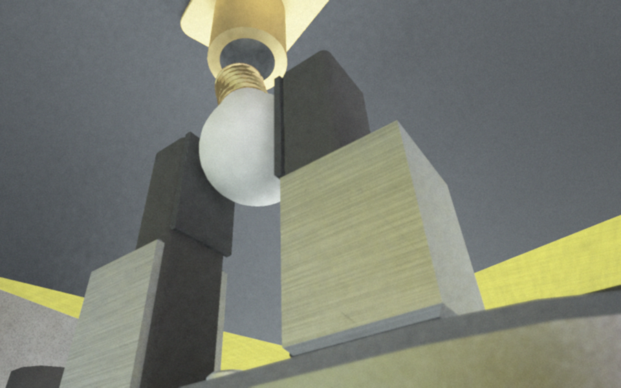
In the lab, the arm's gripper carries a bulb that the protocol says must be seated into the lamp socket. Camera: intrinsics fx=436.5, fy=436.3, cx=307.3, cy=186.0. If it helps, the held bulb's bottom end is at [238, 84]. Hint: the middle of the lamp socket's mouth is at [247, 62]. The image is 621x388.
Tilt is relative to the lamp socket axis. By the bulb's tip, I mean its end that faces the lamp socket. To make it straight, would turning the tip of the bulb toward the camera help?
Yes

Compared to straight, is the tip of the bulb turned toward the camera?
No

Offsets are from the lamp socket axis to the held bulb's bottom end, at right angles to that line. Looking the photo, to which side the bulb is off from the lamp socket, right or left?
Left

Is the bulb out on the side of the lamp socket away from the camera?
Yes
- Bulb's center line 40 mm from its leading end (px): [264, 177]
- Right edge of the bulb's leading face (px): [262, 84]
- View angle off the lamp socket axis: 37 degrees
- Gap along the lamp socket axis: 0.0037 m
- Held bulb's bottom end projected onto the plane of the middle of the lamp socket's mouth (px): [239, 75]
